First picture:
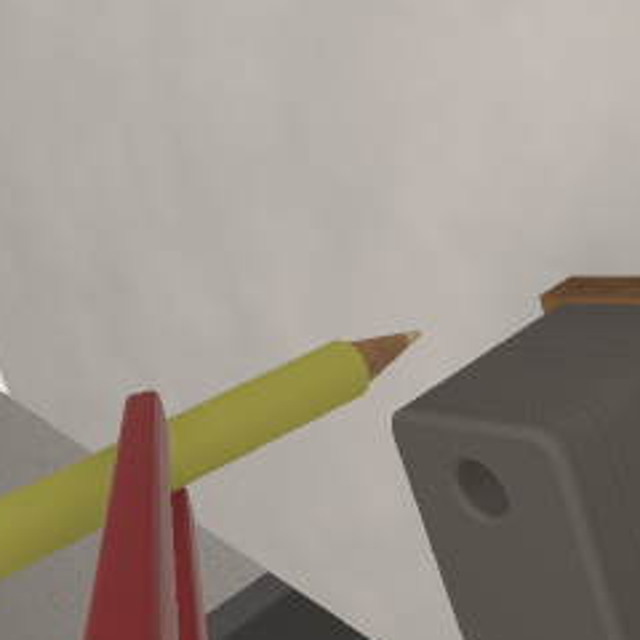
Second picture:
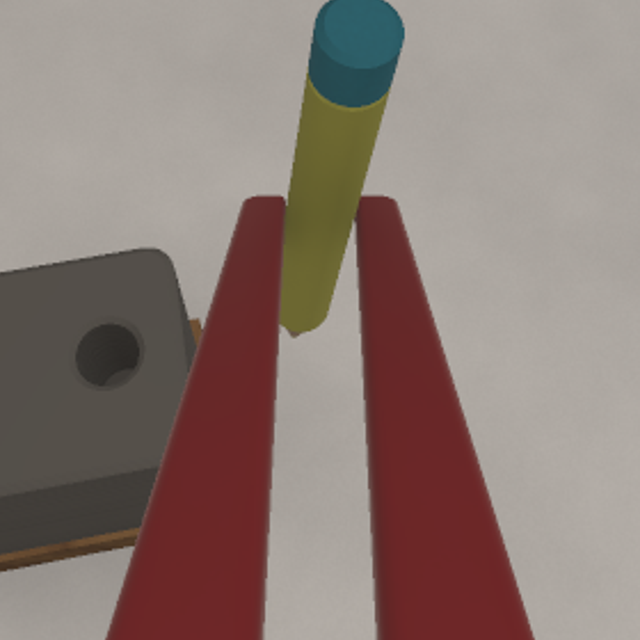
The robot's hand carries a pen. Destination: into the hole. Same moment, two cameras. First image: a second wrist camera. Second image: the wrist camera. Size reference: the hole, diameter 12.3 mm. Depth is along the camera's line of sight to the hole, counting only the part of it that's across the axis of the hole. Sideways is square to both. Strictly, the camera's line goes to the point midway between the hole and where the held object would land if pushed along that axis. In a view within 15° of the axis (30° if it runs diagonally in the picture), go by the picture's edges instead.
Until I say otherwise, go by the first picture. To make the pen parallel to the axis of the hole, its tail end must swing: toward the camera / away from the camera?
away
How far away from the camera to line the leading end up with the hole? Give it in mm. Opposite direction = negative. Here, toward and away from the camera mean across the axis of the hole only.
22
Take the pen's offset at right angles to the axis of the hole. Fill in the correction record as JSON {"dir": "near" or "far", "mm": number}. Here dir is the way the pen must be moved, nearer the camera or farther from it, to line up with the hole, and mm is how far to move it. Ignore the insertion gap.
{"dir": "far", "mm": 22}
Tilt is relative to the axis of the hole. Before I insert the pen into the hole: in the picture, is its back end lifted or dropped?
Lifted
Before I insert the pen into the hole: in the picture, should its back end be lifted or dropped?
Dropped
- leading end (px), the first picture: (419, 332)
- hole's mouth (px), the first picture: (477, 491)
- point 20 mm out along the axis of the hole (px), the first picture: (404, 545)
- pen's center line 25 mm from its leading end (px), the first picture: (312, 385)
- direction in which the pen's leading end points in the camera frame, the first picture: [0.81, -0.33, 0.49]
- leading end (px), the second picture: (293, 335)
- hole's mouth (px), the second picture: (106, 352)
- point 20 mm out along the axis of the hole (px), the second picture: (89, 317)
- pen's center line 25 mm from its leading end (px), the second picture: (303, 288)
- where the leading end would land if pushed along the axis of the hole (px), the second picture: (294, 345)
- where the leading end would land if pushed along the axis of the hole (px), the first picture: (441, 319)
